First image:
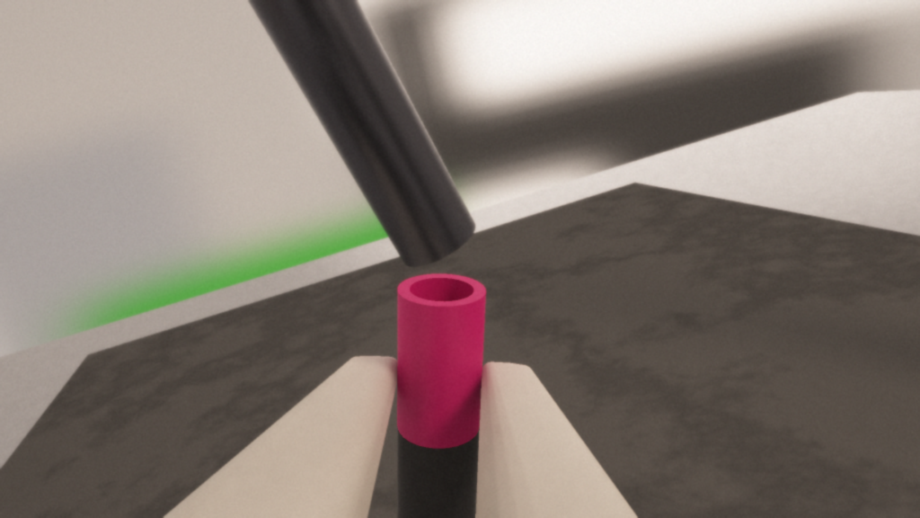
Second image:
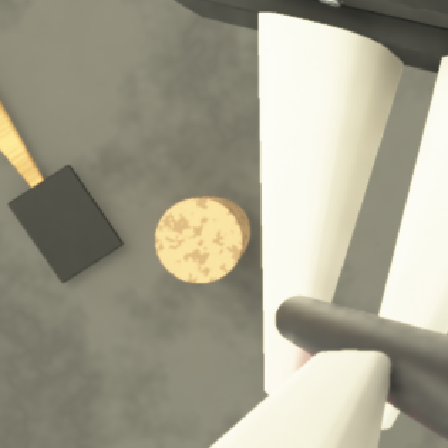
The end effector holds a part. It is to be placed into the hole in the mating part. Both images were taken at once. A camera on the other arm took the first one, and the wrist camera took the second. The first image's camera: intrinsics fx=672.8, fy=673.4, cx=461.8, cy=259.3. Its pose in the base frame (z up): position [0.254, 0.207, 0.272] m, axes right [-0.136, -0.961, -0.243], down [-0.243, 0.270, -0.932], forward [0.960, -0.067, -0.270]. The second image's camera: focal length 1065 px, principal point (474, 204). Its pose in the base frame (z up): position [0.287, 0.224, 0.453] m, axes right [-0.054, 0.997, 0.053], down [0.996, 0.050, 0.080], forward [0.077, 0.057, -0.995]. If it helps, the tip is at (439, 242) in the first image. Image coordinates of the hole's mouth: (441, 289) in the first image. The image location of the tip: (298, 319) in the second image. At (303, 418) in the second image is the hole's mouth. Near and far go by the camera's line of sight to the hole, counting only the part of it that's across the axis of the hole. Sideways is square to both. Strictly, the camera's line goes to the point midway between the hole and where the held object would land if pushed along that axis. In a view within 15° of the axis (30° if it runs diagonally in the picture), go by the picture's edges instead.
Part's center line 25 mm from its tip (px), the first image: (317, 25)
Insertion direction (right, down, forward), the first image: [-0.03, 0.95, 0.32]
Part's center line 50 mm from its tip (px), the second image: (346, 339)
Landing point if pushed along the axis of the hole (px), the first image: (436, 357)
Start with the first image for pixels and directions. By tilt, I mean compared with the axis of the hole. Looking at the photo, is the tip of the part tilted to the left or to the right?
To the right.
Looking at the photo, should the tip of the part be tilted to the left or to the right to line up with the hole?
To the left.
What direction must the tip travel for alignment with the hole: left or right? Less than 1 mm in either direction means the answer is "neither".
neither
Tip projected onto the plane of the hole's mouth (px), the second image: (324, 313)
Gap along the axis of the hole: 13.9 mm
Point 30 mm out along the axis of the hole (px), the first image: (446, 76)
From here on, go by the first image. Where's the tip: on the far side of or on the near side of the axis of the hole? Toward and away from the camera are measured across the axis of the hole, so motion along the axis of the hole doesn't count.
Near side
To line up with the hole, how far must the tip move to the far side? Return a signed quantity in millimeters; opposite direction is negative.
21.6
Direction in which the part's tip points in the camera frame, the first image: [0.44, 0.80, 0.40]
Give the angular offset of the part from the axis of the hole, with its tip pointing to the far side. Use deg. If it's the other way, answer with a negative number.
7
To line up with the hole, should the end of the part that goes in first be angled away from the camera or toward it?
toward
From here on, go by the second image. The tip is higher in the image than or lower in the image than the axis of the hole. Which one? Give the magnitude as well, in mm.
Higher, 18.4 mm
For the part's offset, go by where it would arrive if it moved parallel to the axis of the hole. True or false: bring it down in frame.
True
